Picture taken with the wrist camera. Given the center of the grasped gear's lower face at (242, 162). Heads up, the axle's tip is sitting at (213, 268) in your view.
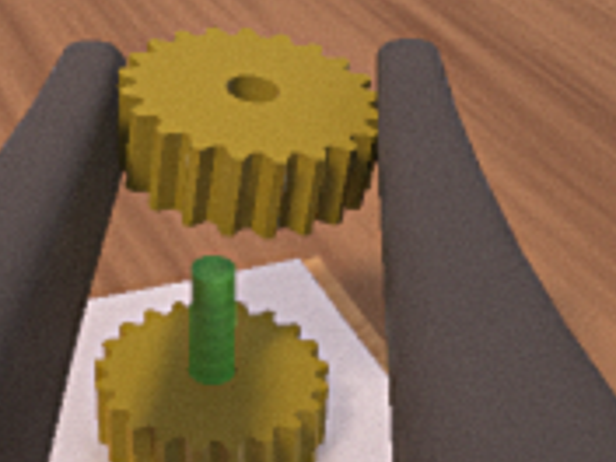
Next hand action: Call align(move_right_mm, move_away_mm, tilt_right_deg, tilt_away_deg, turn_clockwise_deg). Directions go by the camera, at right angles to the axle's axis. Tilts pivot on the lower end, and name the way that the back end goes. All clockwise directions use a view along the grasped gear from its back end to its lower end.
align(-2.9, -0.8, -5, 1, 0)
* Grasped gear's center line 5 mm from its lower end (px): (247, 124)
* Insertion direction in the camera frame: [-0.08, 0.93, 0.37]
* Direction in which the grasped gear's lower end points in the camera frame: [-0.17, 0.91, 0.38]
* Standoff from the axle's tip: 14.1 mm
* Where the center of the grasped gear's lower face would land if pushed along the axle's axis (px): (238, 265)
